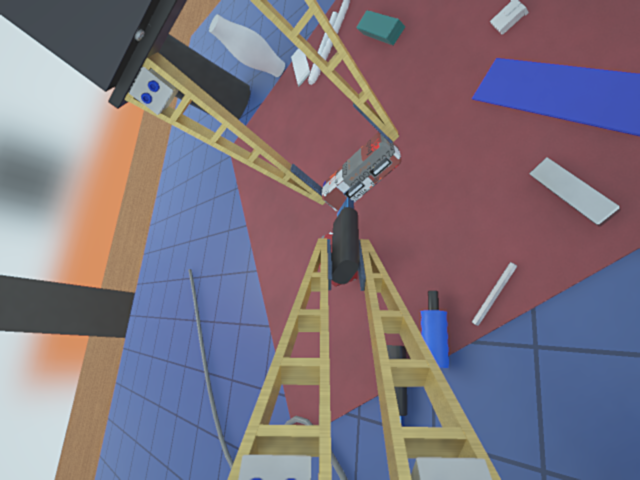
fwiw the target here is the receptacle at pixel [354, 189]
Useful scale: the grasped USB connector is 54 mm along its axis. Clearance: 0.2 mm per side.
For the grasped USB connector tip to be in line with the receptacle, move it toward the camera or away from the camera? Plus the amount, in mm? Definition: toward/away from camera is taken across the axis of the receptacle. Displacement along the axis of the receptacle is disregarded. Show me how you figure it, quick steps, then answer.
Leading end at (345, 207), receptacle at (354, 189)
Gap along the axis ≈ 10.7 mm
Pushed straight in, it lands at (345, 197)
Its miss has a component of 7.2 px away from the camera
Scale that way ≈ 1.51 px/mm
Offset = 7.2 / 1.51 = 4.8 mm
Answer: toward, 4.8 mm
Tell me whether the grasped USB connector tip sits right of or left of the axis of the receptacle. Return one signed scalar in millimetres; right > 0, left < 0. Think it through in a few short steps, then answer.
Leading end at (345, 207), receptacle at (354, 189)
Gap along the axis ≈ 10.7 mm
Pushed straight in, it lands at (345, 197)
Its miss has a component of 8.6 px left
Scale that way ≈ 1.74 px/mm
Offset = 8.6 / 1.74 = 4.9 mm
Answer: -4.9
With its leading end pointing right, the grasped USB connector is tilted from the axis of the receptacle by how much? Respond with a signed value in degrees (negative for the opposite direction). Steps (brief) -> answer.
Leading end at (345, 207)
50 mm back along its center line: (344, 267)
If it were straight, that would be at (344, 267)
The difference has a component of 0.2 px right
At about 2.24 px/mm, that's 0.2 / 2.24 = 0.1 mm
Its rear end leans asin(0.1 / 50) = 0° that way
Answer: 0
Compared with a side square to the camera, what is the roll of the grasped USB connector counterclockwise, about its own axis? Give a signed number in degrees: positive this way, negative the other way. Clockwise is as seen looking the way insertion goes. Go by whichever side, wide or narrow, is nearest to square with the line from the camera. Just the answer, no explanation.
-27
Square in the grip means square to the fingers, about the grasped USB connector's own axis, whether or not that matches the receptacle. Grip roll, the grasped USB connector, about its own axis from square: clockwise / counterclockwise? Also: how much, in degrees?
clockwise, 25°
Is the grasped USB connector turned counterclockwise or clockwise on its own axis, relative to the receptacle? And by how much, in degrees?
counterclockwise, 17°
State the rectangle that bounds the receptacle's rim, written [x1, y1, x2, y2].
[343, 180, 365, 199]
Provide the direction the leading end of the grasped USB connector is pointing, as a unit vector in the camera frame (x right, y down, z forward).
[0.06, -0.61, 0.79]
